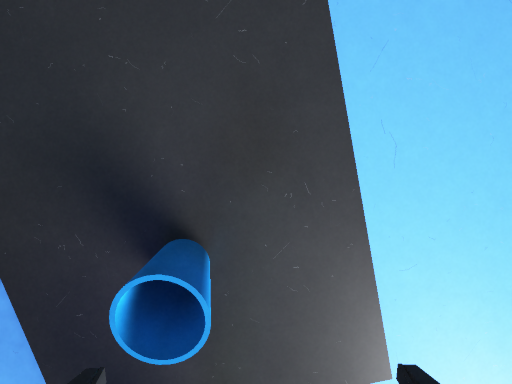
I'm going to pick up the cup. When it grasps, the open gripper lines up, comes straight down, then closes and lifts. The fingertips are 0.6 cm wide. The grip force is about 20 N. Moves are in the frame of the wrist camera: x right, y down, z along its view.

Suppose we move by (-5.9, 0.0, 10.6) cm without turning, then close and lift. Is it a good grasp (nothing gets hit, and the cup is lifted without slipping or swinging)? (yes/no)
no

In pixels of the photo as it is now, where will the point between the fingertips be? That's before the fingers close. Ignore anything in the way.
(153, 286)

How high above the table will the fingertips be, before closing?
8.5 cm
